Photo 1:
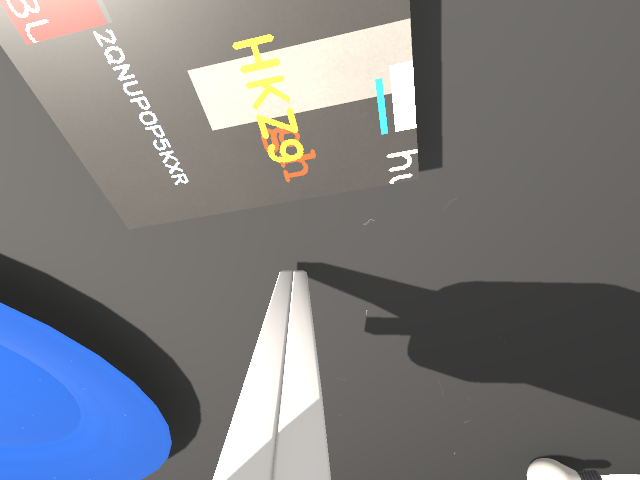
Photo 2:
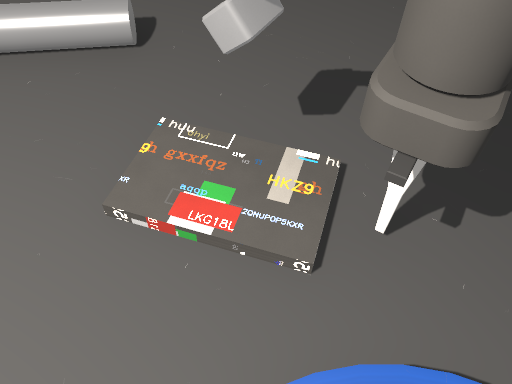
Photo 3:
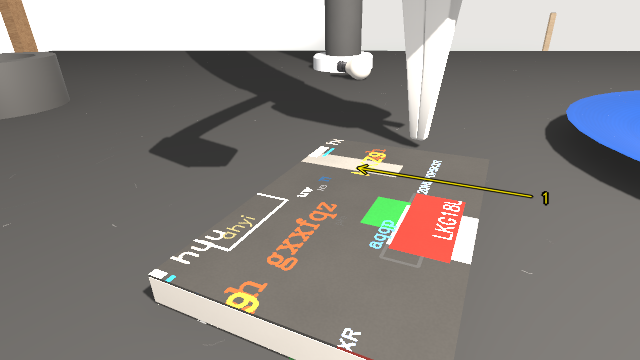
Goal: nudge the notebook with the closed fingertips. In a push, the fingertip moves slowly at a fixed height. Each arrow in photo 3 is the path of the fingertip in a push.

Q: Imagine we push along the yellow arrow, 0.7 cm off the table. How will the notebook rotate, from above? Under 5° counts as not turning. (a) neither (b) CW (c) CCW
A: c
